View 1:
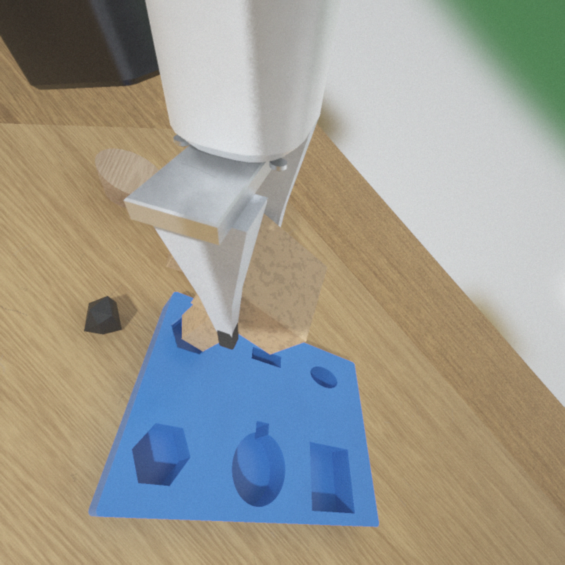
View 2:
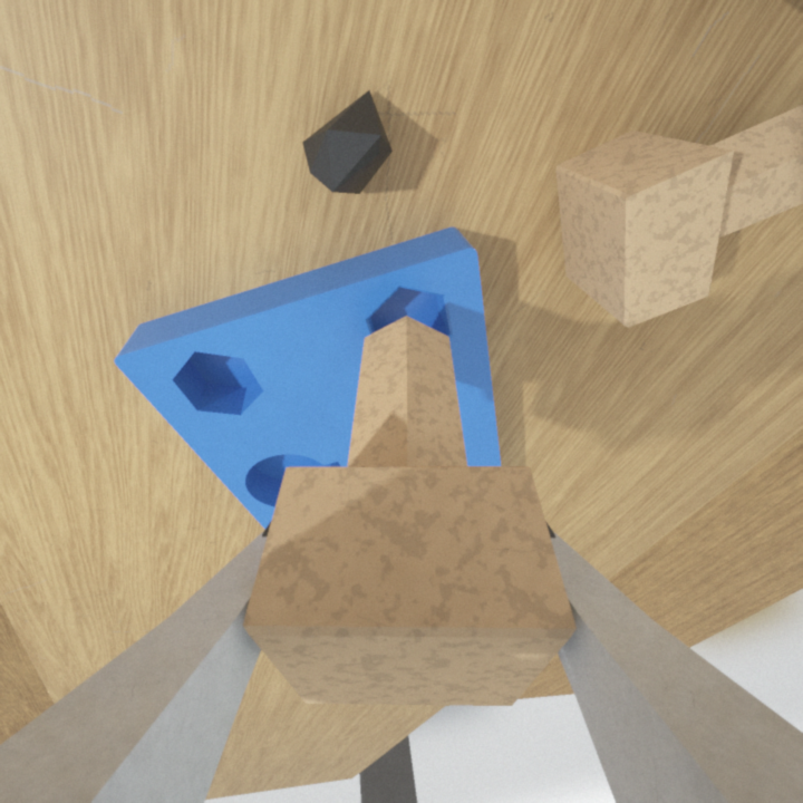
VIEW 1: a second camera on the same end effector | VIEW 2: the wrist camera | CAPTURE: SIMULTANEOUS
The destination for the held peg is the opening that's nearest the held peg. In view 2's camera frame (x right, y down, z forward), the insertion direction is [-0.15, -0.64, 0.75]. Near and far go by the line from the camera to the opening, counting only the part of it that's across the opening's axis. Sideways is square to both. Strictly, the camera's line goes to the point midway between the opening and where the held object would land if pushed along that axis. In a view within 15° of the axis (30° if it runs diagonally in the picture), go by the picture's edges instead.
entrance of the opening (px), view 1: x=194, y=332
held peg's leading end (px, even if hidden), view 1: x=202, y=328
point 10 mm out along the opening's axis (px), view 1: x=199, y=327
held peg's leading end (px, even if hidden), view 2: x=406, y=355
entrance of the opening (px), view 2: x=410, y=328
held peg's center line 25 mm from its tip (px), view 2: x=406, y=399
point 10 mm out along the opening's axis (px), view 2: x=415, y=340
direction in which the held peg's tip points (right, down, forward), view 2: [0.01, -0.69, 0.73]
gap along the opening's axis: 18.3 mm
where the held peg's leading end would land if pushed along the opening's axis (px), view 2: x=399, y=331
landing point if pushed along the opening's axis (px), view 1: x=192, y=337
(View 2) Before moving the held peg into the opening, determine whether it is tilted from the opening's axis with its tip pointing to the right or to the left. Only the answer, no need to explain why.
right
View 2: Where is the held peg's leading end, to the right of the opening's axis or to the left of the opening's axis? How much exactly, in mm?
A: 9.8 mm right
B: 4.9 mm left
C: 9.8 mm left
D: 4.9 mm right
B
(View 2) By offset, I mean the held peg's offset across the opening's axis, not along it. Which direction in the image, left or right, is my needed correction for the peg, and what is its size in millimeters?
Right, 4.9 mm
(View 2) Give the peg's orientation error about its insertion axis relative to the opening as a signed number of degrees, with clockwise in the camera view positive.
12.8°
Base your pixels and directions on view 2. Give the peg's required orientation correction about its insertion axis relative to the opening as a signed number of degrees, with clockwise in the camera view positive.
-12.8°
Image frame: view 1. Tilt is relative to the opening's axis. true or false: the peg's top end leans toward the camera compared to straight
true
